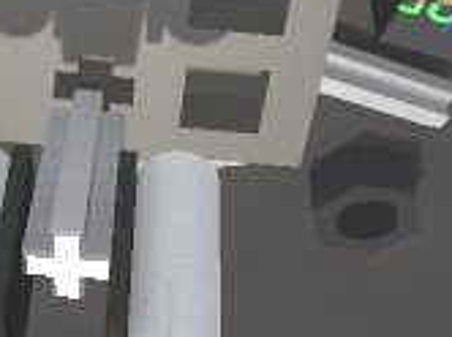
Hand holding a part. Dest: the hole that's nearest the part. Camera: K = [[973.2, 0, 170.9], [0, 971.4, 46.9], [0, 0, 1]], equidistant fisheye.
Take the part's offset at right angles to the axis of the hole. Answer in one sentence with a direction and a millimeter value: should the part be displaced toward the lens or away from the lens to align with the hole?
It should be displaced 1.2 mm away from the lens.

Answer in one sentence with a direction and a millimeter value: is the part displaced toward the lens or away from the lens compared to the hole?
It is displaced 1.2 mm toward the lens.

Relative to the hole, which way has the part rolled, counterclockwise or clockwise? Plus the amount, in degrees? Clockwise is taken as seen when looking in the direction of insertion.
3 deg counterclockwise

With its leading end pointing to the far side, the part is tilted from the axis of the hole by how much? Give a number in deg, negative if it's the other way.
6
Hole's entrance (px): [93, 88]
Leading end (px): [89, 119]
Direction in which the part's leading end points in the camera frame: [0.01, -0.49, 0.87]
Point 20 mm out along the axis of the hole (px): [82, 173]
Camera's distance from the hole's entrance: 15.7 cm
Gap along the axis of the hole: 9.3 mm
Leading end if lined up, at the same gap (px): [89, 125]
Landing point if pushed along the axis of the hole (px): [94, 82]
